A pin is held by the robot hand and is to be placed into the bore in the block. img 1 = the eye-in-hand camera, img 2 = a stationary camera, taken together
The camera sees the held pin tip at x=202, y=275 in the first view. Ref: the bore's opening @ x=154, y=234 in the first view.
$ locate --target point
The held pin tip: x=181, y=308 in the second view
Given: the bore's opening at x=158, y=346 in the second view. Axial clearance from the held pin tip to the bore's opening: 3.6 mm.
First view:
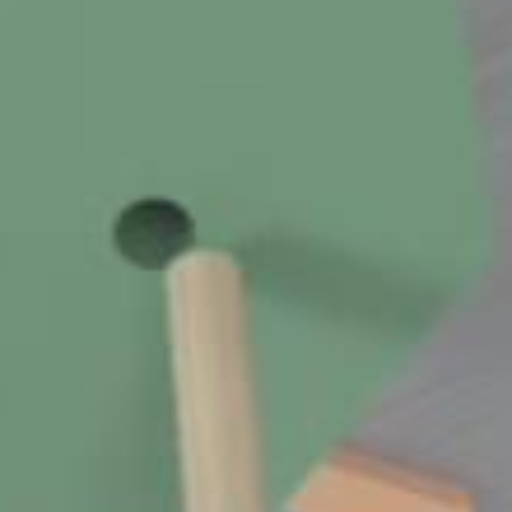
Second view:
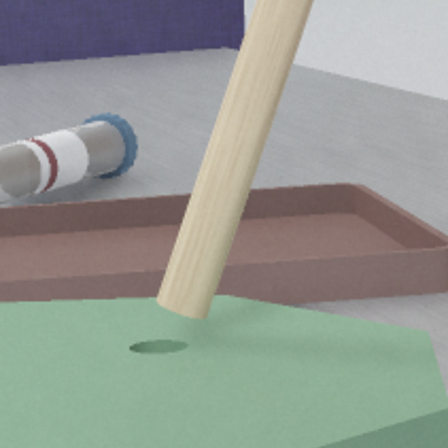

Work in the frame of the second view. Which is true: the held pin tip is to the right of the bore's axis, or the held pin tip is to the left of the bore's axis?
Right
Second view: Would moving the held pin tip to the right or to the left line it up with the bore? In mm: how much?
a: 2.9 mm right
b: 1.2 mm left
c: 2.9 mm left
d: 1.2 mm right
c
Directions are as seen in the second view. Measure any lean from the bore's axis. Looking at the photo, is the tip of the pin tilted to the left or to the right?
To the left.
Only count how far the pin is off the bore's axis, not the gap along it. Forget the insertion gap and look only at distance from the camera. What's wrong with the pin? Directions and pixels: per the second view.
Too far from the camera.
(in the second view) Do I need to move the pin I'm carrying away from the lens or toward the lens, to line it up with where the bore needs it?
I need to move it toward the lens.
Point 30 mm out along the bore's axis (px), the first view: x=141, y=433
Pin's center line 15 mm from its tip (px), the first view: x=217, y=422
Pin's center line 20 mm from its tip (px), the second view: x=235, y=147
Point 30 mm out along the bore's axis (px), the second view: x=143, y=88
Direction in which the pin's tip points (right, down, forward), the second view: [-0.30, 0.94, 0.15]
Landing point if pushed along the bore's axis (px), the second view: x=183, y=339
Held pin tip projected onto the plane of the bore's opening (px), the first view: x=203, y=254
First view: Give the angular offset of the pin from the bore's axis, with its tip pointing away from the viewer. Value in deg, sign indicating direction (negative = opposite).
-20.4
